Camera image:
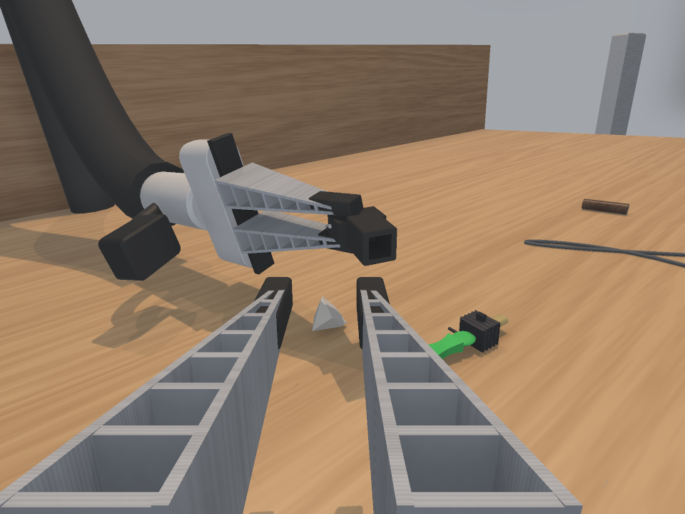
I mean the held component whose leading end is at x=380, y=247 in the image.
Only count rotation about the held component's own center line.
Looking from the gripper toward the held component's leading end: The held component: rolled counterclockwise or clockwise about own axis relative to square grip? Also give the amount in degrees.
Counterclockwise, 9.8 deg

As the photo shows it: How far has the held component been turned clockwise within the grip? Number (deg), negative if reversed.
9.8

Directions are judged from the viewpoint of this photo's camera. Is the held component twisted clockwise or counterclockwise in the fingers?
Clockwise

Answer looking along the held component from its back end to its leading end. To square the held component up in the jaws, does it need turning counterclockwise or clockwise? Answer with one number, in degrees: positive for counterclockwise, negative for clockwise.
-9.8
